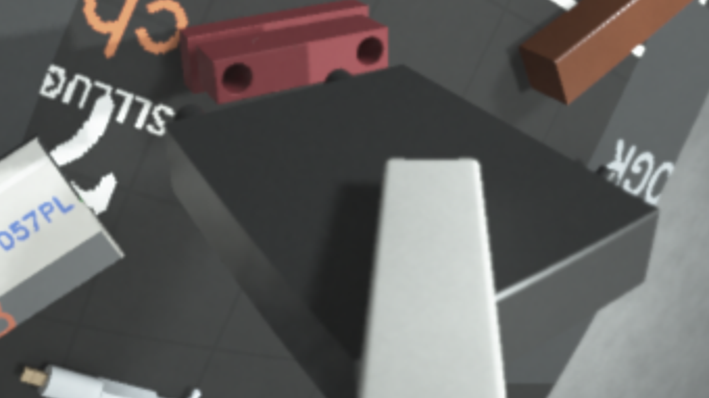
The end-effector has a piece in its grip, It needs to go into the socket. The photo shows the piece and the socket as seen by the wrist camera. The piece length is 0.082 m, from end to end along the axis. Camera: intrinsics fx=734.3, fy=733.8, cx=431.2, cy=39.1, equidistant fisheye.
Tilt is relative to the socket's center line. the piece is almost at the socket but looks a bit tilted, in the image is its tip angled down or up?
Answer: its tip is angled up.
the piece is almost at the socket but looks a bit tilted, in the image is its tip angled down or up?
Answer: its tip is angled up.
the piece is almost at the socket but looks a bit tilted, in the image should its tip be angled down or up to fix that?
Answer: its tip should be angled down.
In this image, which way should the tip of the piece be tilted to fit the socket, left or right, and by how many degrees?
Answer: Right, 2.7 degrees
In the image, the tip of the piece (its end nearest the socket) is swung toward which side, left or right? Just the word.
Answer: left
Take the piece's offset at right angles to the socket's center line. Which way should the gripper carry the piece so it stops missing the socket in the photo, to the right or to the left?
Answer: It should carry it to the right.
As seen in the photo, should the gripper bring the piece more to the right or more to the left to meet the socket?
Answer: It should bring it more to the right.
